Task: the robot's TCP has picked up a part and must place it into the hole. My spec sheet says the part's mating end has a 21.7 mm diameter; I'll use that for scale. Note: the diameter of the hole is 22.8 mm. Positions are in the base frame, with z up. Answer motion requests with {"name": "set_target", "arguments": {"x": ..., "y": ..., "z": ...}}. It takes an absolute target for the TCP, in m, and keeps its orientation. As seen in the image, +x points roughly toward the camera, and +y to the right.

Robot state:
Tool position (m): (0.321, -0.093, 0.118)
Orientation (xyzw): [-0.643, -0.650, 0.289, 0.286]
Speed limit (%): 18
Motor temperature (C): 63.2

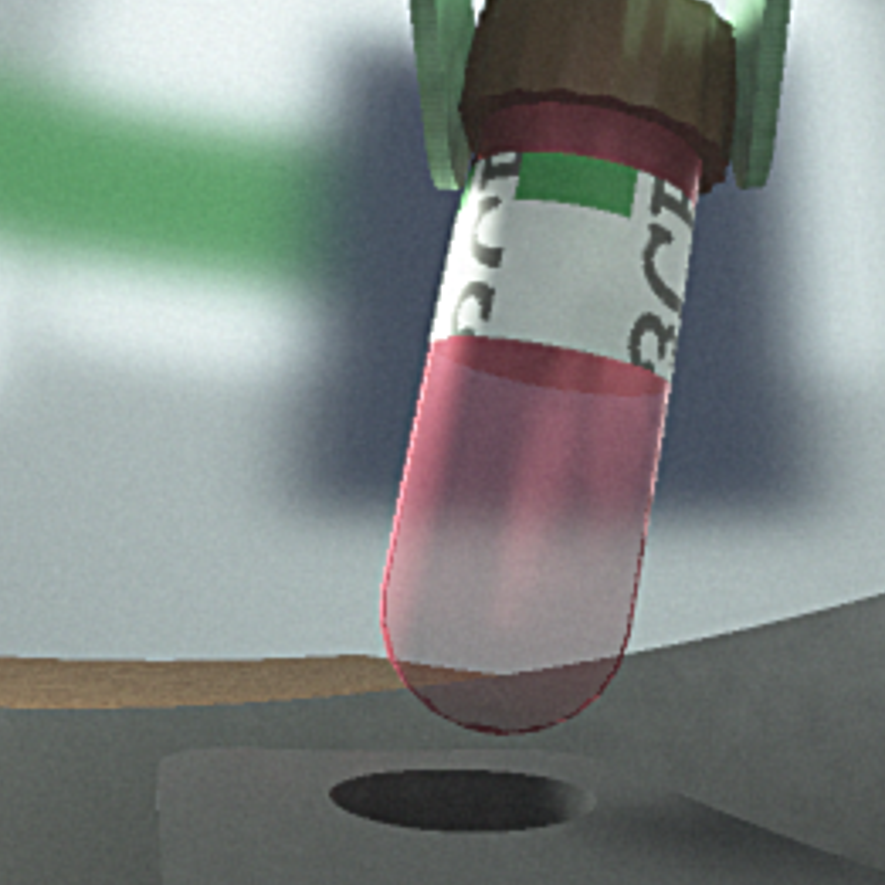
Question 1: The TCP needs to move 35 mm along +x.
{"name": "set_target", "arguments": {"x": 0.356, "y": -0.093, "z": 0.118}}
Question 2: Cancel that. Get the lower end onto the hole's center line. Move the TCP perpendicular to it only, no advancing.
{"name": "set_target", "arguments": {"x": 0.321, "y": -0.095, "z": 0.118}}
